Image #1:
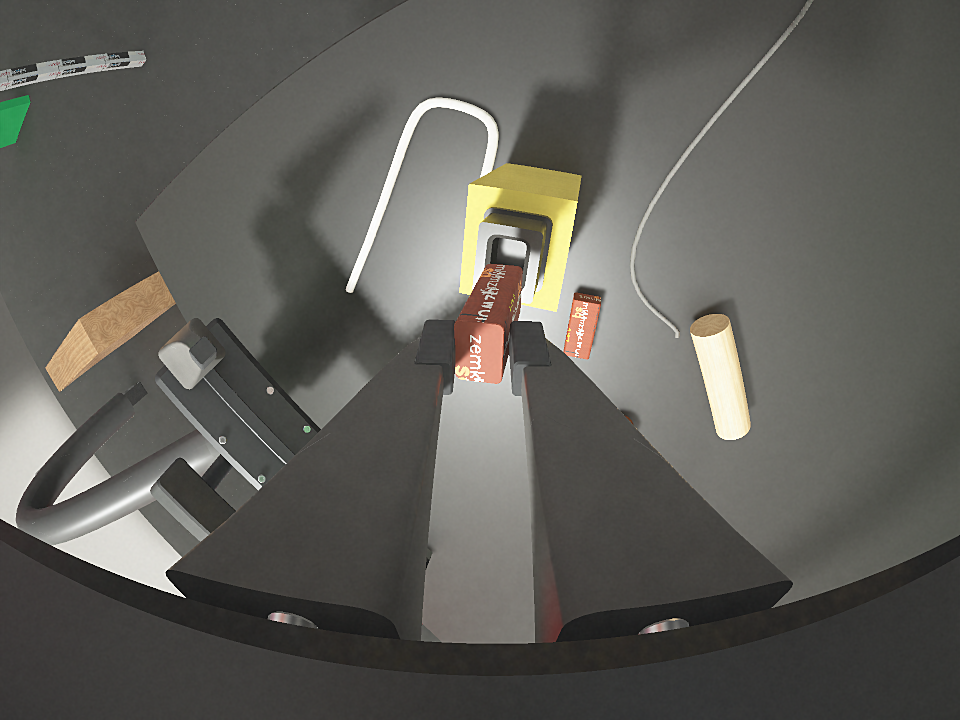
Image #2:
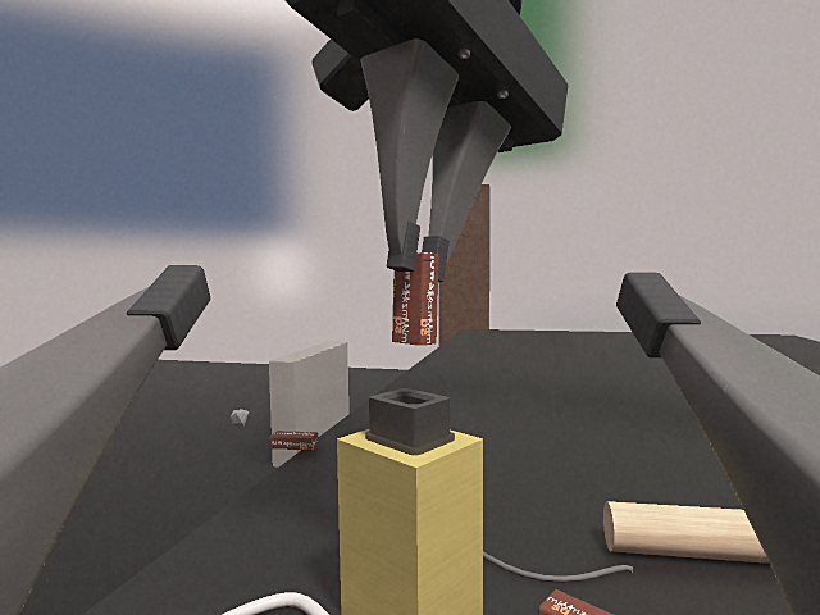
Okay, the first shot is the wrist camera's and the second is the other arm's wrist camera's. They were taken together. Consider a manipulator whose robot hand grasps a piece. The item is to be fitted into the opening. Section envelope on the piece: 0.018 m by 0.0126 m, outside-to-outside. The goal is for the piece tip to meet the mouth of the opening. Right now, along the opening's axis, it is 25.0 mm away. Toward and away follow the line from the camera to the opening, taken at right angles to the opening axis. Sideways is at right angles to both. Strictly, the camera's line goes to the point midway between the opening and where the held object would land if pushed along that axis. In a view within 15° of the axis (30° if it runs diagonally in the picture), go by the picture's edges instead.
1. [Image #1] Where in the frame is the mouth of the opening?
[506, 263]

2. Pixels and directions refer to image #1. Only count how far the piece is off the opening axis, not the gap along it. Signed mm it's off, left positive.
-3.4 mm

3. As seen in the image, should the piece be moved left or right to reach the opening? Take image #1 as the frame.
Left

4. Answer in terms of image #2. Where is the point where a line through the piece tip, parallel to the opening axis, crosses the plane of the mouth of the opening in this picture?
[414, 396]

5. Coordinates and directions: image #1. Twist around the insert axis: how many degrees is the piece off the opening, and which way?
5°, counterclockwise

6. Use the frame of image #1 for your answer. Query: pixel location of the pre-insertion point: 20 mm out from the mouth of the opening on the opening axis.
[495, 282]

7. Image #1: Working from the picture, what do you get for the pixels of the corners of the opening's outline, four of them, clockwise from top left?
[492, 237], [526, 243], [520, 288], [487, 282]

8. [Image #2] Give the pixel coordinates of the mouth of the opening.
[409, 397]

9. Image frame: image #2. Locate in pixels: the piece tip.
[414, 342]

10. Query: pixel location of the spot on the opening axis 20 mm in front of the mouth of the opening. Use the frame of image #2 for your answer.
[408, 354]

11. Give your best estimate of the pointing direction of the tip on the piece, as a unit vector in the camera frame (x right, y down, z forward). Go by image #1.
[0.20, -0.53, 0.82]

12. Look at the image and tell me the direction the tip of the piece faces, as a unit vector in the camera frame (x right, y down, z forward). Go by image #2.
[-0.03, 1.00, 0.07]

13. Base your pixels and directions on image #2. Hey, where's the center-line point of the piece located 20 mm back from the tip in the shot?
[415, 299]

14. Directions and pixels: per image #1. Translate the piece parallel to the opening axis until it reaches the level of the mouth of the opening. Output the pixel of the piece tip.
[515, 265]

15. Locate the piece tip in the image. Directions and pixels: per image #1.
[503, 289]

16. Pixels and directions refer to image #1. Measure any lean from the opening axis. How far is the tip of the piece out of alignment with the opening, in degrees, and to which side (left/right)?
3 degrees, left

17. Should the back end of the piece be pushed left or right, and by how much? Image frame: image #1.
Left, 3°

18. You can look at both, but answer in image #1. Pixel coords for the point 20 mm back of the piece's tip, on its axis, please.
[492, 316]

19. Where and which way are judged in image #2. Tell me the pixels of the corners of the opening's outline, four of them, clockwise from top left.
[384, 396], [404, 391], [434, 398], [414, 403]
